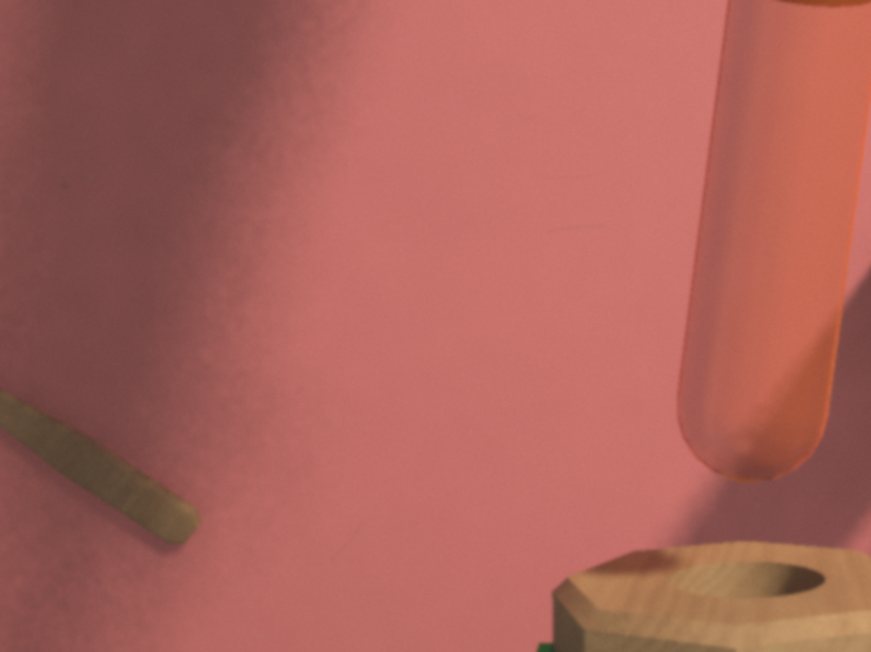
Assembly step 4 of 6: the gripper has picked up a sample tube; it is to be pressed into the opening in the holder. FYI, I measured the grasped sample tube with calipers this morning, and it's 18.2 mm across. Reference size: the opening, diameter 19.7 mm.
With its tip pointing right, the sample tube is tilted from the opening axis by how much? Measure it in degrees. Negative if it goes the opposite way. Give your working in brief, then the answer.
Tip at (742, 479)
50 mm back along its center line: (798, 59)
If it were straight, that would be at (736, 56)
The difference has a component of 60.9 px right
At about 8.54 px/mm, that's 60.9 / 8.54 = 7.1 mm
Its rear end leans asin(7.1 / 50) = 8° that way, so its tip points left
So: -8

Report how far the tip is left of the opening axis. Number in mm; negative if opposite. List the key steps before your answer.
Tip at (742, 479), opening at (747, 578)
Gap along the axis ≈ 13.3 mm
Pushed straight in, it lands at (743, 589)
Its miss has a component of 3.8 px left
Scale that way ≈ 8.14 px/mm
Offset = 3.8 / 8.14 = 0.5 mm
So: 0.5

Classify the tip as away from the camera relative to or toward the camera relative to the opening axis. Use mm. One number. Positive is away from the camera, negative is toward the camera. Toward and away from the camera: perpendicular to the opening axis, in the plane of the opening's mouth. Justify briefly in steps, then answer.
Tip at (742, 479), opening at (747, 578)
Gap along the axis ≈ 13.3 mm
Pushed straight in, it lands at (743, 589)
Its miss has a component of 10.8 px toward the camera
Scale that way ≈ 1.95 px/mm
Offset = 10.8 / 1.95 = 5.5 mm
So: -5.5

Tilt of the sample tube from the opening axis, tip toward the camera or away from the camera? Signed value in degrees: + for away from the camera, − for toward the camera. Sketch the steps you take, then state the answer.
If it were straight, the sample tube would be seen about 82° from end-on
It's seen about 81° from end-on
Its rear end leans 82 - 81 = 1° toward the camera, so its tip points away from the camera
So: 1

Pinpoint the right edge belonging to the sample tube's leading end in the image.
(756, 481)

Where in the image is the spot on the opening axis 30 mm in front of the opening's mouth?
(744, 339)

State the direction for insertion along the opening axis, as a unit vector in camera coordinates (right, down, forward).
[0.01, 1.00, 0.05]

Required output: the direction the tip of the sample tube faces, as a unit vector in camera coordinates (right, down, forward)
[-0.13, 0.99, 0.06]
